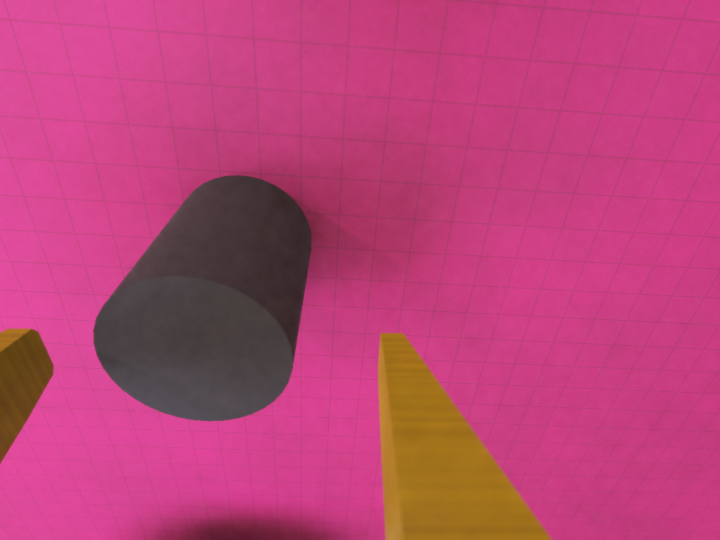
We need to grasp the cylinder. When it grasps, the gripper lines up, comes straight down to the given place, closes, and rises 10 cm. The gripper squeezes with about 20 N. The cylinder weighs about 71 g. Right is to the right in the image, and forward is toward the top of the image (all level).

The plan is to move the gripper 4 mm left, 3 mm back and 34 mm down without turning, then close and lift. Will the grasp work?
Yes

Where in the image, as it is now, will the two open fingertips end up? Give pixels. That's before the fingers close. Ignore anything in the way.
[104, 276] and [358, 279]

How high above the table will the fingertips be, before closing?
21 mm

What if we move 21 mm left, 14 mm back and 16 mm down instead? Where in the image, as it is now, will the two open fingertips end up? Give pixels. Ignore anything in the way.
[21, 345] and [296, 348]

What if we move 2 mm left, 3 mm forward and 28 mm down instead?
[97, 266] and [368, 270]

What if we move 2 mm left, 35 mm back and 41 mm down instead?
[150, 343] and [365, 345]

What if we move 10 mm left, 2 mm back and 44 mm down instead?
[99, 253] and [338, 257]
